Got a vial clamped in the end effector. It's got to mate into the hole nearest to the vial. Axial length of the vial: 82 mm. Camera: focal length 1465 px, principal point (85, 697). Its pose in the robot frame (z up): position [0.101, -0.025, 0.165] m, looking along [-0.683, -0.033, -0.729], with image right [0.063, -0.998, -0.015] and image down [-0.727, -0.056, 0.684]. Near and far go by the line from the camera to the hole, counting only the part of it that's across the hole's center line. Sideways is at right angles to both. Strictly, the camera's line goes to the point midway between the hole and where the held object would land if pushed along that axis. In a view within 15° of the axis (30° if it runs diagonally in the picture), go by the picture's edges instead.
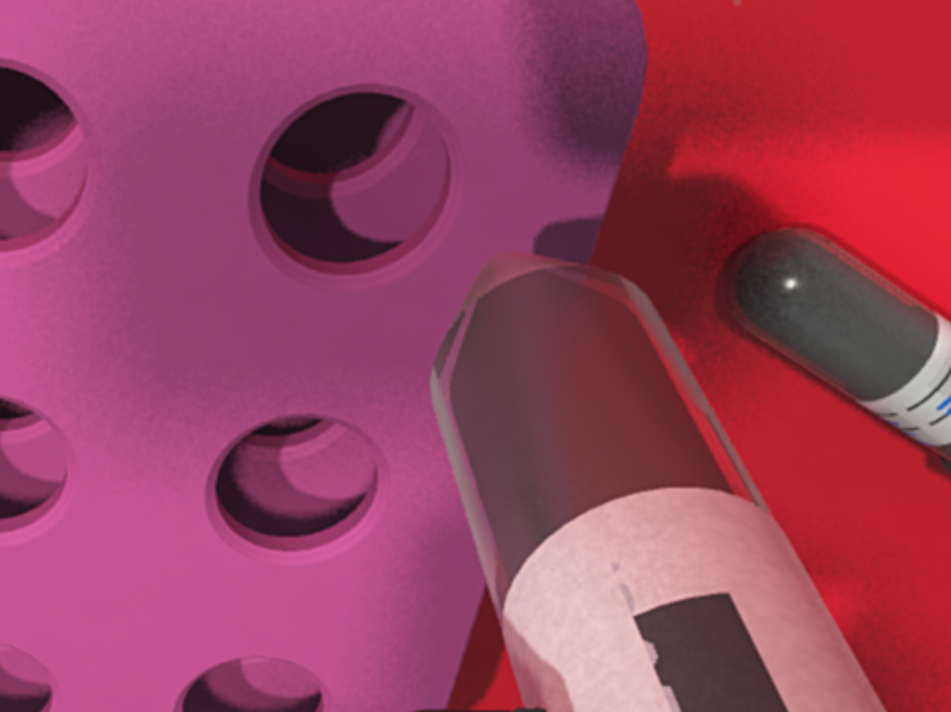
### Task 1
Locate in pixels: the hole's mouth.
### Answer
(356, 193)
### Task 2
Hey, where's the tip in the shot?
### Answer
(504, 274)
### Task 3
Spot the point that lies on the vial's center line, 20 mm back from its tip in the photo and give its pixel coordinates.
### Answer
(564, 413)
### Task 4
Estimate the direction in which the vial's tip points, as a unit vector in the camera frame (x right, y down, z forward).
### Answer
[0.01, -0.68, 0.73]
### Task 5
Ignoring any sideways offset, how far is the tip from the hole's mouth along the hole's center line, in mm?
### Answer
19.3 mm
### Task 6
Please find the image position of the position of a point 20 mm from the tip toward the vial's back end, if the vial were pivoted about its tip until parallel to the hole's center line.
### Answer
(561, 413)
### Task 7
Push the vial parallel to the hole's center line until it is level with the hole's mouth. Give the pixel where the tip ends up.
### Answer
(461, 169)
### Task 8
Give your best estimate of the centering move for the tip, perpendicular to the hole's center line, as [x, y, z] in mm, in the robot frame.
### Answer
[-2.7, 8.8, 0.0]
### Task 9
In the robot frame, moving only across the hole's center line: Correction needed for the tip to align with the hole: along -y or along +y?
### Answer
+y
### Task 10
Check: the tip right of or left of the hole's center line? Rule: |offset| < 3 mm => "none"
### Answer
right
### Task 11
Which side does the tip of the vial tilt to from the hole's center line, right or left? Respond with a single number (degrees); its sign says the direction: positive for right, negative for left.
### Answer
0
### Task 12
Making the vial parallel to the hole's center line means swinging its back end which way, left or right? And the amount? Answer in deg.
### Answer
0 degrees
